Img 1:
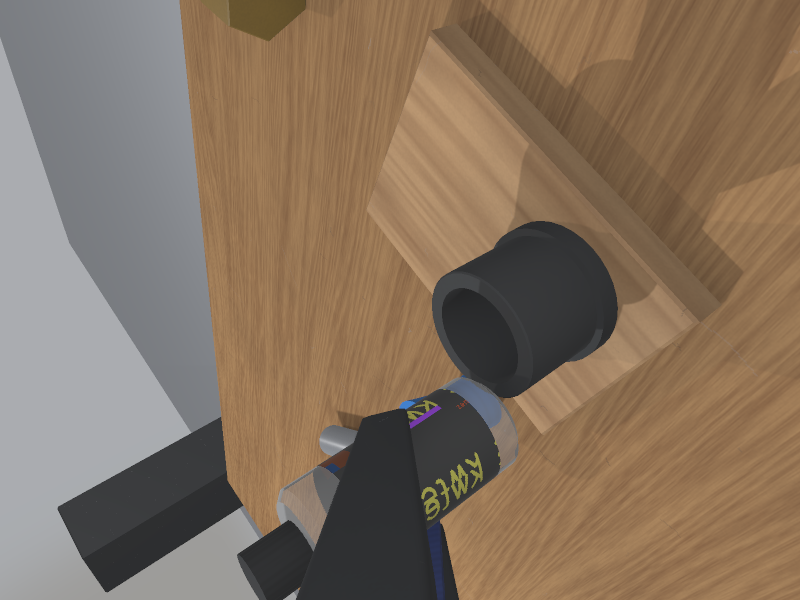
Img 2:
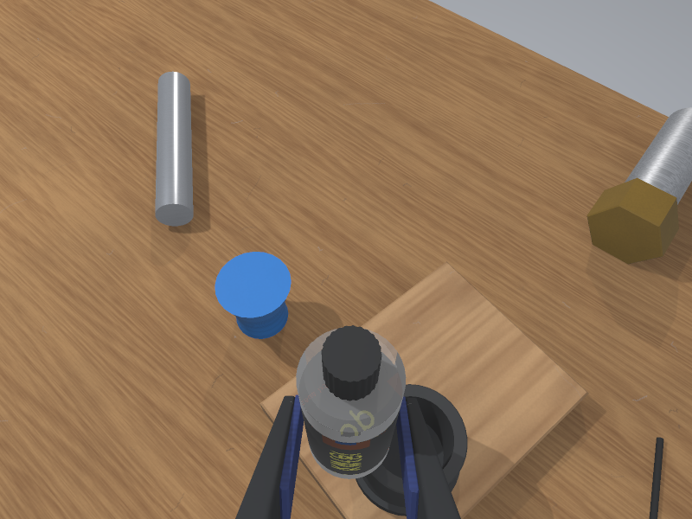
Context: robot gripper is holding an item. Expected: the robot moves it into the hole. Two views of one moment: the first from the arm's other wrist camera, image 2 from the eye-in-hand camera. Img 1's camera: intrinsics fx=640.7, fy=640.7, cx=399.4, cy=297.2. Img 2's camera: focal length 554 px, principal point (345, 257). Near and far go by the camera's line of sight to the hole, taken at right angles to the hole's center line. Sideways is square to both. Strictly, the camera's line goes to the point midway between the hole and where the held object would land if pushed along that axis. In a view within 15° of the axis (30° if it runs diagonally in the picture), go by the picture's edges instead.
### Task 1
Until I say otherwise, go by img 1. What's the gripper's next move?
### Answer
Move the item 17.9 mm toward the top of the picture and 9.5 mm nearer to the camera. Then slide it straight in.
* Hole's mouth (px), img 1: (477, 336)
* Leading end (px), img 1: (486, 418)
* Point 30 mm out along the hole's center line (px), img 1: (383, 394)
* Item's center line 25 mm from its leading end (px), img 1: (410, 471)
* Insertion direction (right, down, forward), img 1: [0.77, -0.41, 0.50]
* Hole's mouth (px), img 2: (412, 436)
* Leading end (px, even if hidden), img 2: (349, 437)
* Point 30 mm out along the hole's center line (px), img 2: (423, 408)
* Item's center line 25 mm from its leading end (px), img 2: (350, 413)
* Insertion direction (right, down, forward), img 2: [0.00, 0.53, 0.85]
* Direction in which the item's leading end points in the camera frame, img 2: [0.00, 0.54, 0.84]
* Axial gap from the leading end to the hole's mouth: 5.4 mm
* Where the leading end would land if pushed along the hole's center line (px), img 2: (349, 441)
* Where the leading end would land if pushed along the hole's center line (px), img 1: (501, 407)
